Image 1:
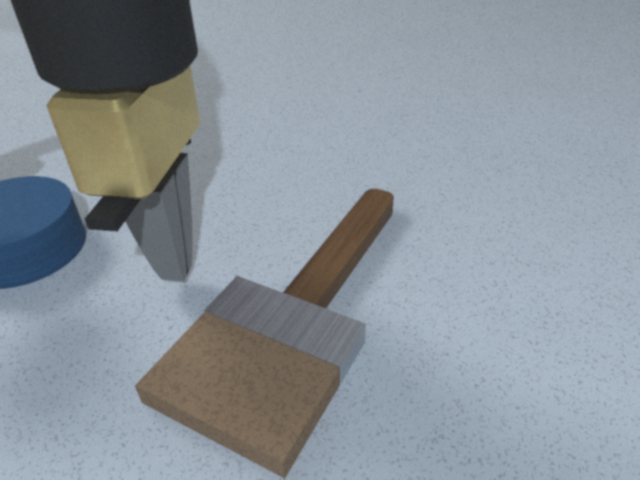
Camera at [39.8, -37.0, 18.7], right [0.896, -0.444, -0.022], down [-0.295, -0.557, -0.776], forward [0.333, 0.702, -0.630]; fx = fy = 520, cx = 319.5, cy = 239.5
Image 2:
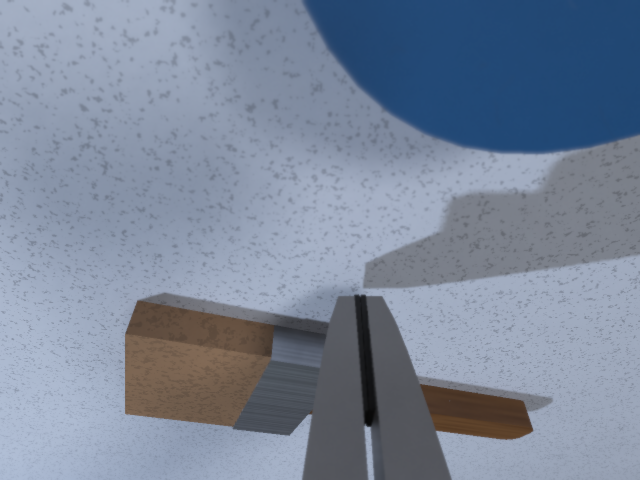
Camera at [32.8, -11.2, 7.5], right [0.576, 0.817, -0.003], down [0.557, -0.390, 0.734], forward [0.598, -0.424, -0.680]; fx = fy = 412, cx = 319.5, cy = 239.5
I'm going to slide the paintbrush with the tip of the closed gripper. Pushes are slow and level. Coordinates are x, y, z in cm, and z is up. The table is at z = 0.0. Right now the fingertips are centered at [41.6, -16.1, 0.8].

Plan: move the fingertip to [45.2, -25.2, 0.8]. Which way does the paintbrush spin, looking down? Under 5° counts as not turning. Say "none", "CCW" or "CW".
CCW

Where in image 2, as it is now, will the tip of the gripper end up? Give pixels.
[222, 410]
